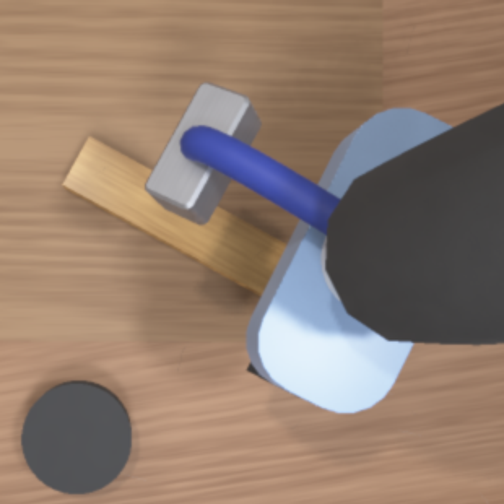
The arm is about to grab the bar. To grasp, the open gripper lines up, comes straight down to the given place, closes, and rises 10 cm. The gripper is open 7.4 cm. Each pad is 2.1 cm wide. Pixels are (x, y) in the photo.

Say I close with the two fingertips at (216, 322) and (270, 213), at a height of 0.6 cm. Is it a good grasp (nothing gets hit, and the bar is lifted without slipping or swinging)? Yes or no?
Yes
